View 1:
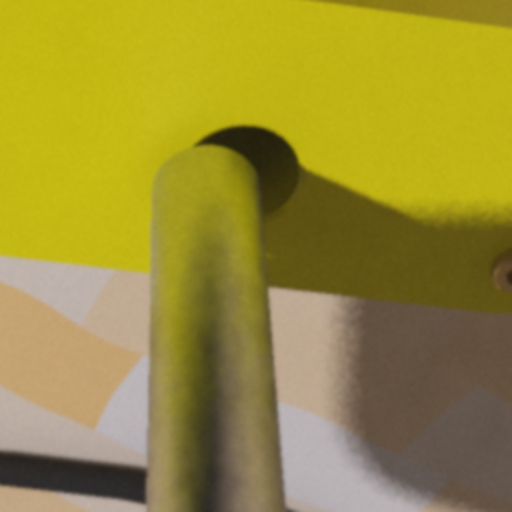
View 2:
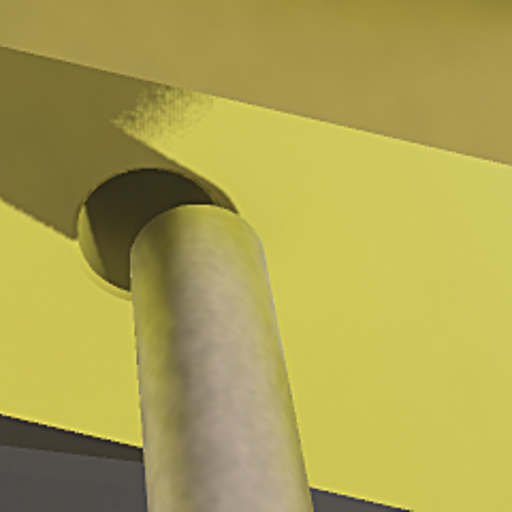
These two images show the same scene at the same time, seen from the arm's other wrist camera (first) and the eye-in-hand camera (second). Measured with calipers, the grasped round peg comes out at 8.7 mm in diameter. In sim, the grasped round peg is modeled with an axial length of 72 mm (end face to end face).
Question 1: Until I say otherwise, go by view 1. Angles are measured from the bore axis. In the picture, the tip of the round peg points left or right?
right
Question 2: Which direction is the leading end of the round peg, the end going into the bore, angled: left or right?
right
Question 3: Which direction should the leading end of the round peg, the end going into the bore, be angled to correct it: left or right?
left
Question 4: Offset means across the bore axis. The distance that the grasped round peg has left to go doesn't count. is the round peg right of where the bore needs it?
no
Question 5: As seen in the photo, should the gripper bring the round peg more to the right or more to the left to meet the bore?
It should bring it more to the right.
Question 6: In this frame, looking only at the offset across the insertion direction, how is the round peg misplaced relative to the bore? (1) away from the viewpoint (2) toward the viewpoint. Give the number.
2
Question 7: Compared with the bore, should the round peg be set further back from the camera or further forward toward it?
Further back
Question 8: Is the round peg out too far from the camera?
No
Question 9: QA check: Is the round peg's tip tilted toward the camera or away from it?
The tip is tilted 2° away from the camera.
